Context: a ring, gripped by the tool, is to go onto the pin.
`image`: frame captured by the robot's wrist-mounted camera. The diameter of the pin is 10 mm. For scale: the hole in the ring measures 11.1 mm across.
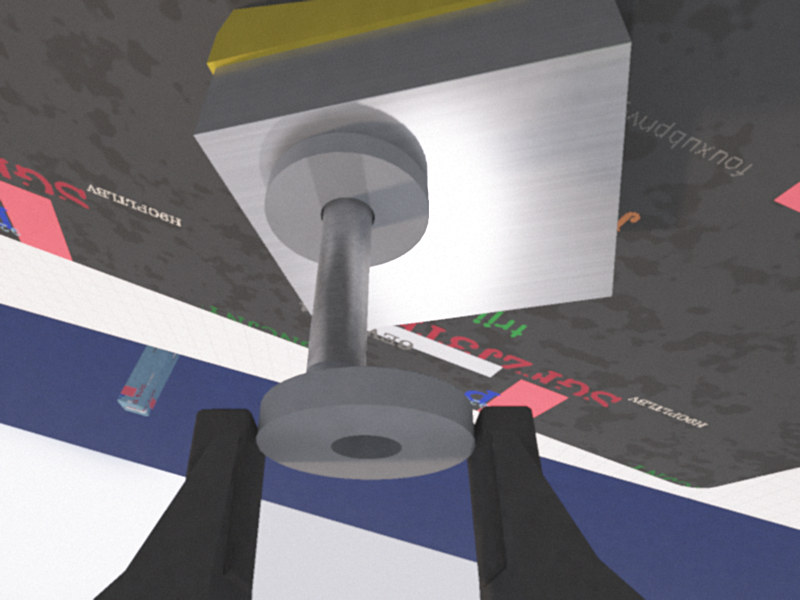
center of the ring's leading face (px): (367, 412)
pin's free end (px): (335, 375)
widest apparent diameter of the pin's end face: 59 px
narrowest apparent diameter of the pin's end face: 28 px
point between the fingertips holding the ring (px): (366, 428)
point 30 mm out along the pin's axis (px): (320, 568)
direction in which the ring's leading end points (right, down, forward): [0.00, -0.84, 0.55]
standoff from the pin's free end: 6.8 mm
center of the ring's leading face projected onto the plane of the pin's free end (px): (369, 375)
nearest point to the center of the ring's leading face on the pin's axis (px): (332, 412)
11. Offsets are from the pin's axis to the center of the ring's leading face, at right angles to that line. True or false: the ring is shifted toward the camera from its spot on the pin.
True
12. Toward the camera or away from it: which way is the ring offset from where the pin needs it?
Toward
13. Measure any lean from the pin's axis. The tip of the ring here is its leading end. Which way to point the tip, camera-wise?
Away from the camera.
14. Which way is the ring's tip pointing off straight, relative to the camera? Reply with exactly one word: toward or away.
toward
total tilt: 3°
